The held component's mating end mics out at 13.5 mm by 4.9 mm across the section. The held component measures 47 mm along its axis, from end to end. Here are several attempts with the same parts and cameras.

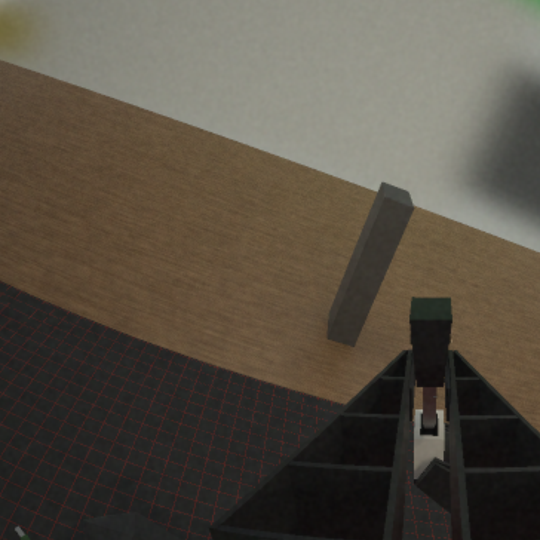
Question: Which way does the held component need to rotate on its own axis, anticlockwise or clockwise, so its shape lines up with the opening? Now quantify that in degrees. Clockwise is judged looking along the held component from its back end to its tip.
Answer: 0°
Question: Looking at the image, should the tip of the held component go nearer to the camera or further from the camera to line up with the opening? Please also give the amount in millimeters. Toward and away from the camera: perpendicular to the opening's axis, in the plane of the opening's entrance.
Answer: 0.0 mm
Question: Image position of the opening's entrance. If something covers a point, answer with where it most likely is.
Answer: (429, 424)
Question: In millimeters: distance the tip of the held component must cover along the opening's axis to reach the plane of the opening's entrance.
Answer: 1.8 mm

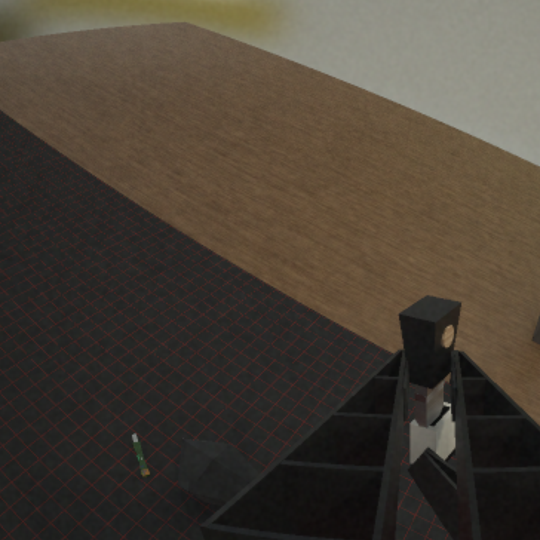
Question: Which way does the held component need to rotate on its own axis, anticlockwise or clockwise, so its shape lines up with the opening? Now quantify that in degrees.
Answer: Anticlockwise, 1°
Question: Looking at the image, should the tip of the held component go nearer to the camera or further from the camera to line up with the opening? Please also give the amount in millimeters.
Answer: Further, 4.6 mm
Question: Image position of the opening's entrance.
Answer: (435, 414)
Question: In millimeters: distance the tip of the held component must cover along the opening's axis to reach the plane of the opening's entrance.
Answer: 0.4 mm

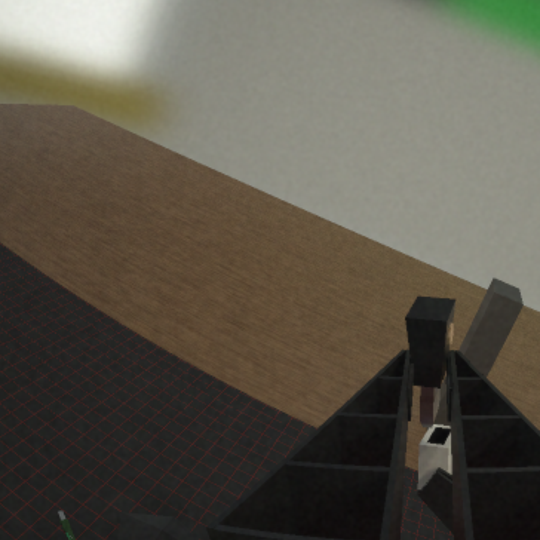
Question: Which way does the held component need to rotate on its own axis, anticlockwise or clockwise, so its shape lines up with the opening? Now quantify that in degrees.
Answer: Clockwise, 3°
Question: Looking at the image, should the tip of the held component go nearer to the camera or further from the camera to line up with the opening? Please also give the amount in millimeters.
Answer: Further, 0.6 mm
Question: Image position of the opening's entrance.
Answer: (439, 435)
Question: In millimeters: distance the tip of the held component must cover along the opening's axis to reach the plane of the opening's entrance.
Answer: 6.8 mm

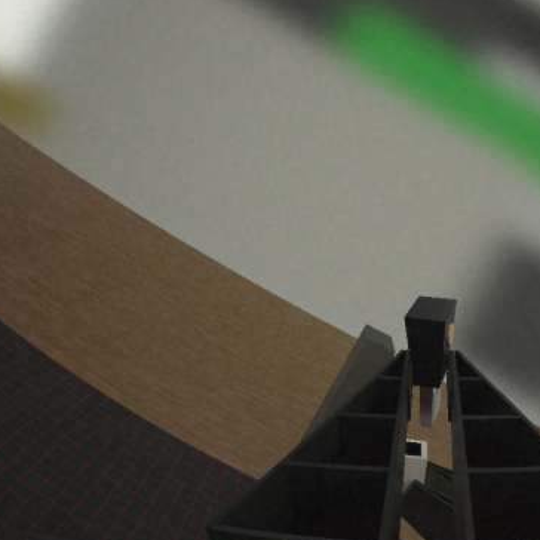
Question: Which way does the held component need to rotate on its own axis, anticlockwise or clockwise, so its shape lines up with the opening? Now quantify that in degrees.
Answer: Anticlockwise, 13°
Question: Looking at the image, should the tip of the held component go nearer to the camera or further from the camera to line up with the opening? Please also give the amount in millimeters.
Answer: Nearer, 1.2 mm
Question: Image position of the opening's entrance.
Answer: (412, 448)
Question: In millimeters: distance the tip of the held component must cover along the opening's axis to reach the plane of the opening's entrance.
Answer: 12.1 mm

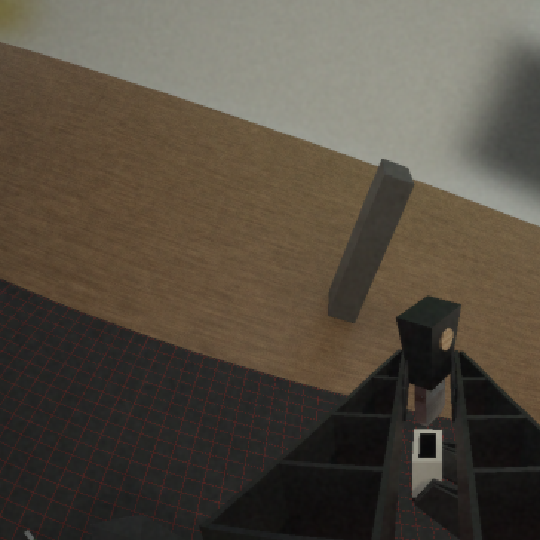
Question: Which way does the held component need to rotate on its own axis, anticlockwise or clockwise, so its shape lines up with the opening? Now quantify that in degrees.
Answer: Anticlockwise, 31°
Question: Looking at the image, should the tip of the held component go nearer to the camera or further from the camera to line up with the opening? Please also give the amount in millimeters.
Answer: Nearer, 3.1 mm
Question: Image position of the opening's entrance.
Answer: (427, 445)
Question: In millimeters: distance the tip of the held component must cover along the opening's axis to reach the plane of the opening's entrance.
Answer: 11.4 mm
